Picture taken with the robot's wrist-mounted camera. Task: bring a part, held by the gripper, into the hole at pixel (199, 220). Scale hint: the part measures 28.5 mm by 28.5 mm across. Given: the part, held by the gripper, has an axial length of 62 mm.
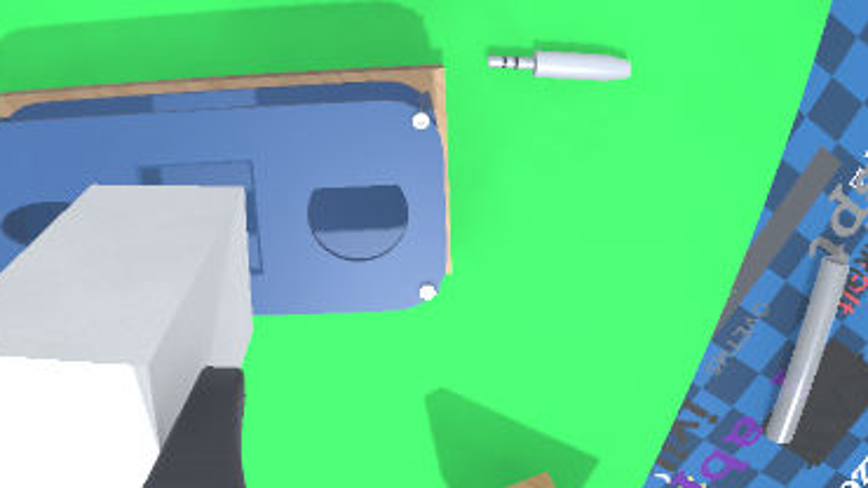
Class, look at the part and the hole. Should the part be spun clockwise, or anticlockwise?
anticlockwise
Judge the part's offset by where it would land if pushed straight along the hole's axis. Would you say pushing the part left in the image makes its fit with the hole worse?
No
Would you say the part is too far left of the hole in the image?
No
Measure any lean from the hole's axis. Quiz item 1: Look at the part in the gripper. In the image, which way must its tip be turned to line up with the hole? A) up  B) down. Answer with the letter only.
B
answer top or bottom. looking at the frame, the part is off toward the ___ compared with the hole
top
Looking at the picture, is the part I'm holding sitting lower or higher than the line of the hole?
higher
